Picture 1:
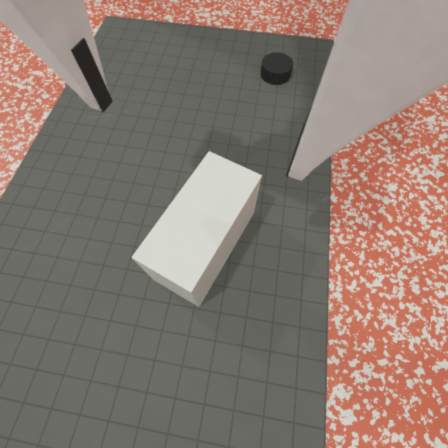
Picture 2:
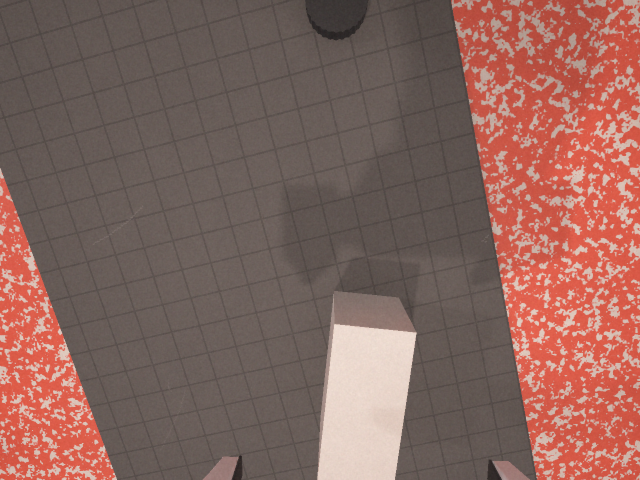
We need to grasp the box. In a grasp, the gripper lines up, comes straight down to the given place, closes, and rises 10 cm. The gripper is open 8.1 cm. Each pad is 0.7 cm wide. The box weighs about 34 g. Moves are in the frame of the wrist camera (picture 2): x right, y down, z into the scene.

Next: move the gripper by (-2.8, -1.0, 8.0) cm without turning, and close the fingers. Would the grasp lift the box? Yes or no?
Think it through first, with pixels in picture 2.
Open fingertips: (217, 364) and (370, 365)
Their height above the table: 1.8 cm
Way in: a finger hits the box at (377, 404).
Answer: No

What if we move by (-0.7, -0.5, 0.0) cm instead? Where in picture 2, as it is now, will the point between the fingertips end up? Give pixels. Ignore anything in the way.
(343, 452)

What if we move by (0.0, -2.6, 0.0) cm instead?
(363, 387)

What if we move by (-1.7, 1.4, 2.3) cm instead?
(312, 471)
